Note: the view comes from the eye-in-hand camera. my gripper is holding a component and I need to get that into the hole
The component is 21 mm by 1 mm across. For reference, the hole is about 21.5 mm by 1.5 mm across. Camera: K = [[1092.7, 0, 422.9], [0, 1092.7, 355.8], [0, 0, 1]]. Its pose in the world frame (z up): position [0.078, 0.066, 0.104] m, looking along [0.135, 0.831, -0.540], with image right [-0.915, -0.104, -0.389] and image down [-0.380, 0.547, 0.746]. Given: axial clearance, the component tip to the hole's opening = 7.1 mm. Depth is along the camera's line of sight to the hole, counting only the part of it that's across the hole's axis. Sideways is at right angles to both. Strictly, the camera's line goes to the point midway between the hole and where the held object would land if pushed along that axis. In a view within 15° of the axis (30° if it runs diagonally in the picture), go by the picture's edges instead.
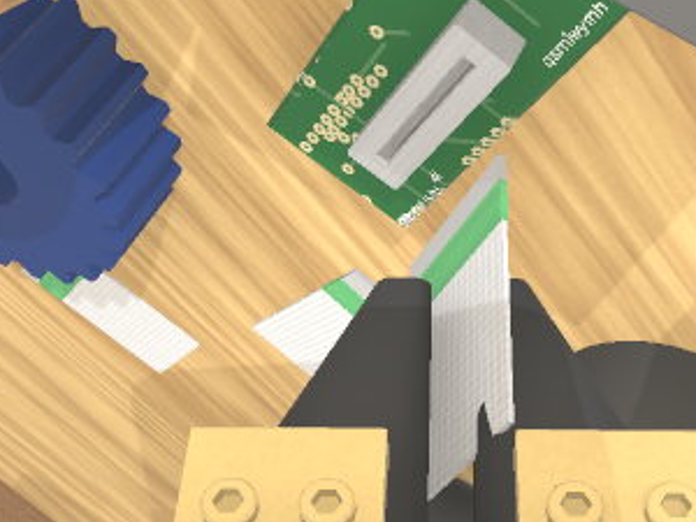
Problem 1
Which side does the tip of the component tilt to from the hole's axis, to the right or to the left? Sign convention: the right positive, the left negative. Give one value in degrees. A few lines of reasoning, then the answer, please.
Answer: Tip at (455, 214)
30 mm back along its center line: (454, 427)
If it were straight, that would be at (345, 413)
The difference has a component of 98.7 px to the right
At about 9.86 px/mm, that's 98.7 / 9.86 = 10.0 mm
Its back end leans asin(10.0 / 30) = 19° that way, so its tip points to the left
=> -19
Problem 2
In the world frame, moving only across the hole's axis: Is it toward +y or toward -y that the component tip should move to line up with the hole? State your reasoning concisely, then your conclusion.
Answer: Move to the right ≈ -9.2 mm, along [-0.97, 0.25, 0.00]
Move further from the camera ≈ -3.8 mm, along [0.25, 0.97, 0.00]
y: -9.2 × 0.25 + -3.8 × 0.97 = -6.0 mm
=> -y
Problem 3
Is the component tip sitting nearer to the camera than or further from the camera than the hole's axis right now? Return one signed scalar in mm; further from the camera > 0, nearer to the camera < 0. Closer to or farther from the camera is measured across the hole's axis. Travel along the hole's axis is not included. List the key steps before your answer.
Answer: Tip at (455, 214), hole at (422, 114)
Gap along the axis ≈ 7.1 mm
Pushed straight in, it lands at (477, 174)
Its miss has a component of 22.4 px further from the camera
Scale that way ≈ 5.84 px/mm
Offset = 22.4 / 5.84 = 3.8 mm
=> 3.8
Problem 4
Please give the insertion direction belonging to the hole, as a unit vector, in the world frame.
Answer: [0.00, 0.00, -1.00]
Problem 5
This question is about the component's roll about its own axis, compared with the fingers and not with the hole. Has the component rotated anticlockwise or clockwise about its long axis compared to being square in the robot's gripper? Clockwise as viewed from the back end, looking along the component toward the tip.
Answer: clockwise
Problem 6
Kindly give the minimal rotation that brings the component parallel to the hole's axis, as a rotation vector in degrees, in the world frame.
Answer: [-4, 21, 0]
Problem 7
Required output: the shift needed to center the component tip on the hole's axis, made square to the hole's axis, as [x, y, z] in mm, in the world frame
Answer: [7.9, -6.0, 0.0]
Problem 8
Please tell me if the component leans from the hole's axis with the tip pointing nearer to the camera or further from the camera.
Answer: further
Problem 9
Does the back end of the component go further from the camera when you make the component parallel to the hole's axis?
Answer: yes
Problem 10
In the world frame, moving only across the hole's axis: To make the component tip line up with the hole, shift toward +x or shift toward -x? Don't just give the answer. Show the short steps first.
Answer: Move to the right ≈ -9.2 mm, along [-0.97, 0.25, 0.00]
Move further from the camera ≈ -3.8 mm, along [0.25, 0.97, 0.00]
x: -9.2 × -0.97 + -3.8 × 0.25 = 8.0 mm
=> +x
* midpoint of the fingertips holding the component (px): (452, 299)
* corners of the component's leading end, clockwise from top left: (498, 153), (506, 156), (416, 268), (410, 265)
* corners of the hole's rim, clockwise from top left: (463, 58), (473, 67), (386, 163), (377, 156)
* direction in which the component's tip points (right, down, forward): [0.02, -0.79, 0.61]
